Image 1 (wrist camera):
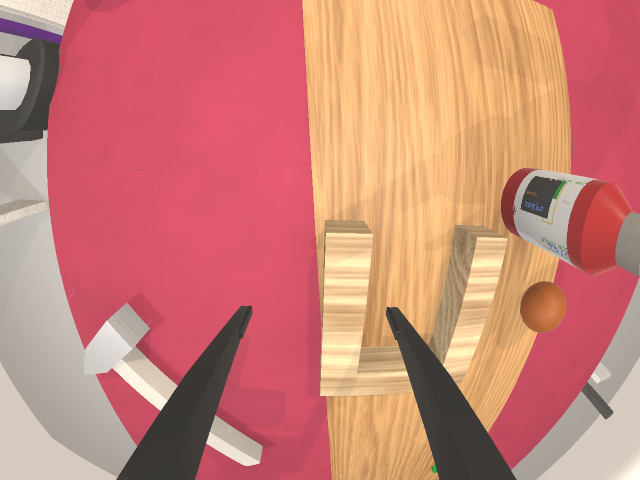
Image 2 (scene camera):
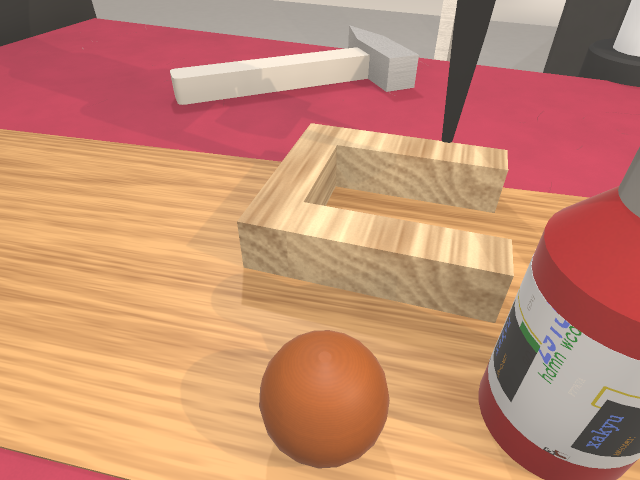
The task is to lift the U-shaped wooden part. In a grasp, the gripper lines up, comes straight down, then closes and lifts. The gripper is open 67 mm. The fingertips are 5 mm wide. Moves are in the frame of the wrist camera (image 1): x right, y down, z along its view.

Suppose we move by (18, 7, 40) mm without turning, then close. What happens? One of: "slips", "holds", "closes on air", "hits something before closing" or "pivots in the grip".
holds
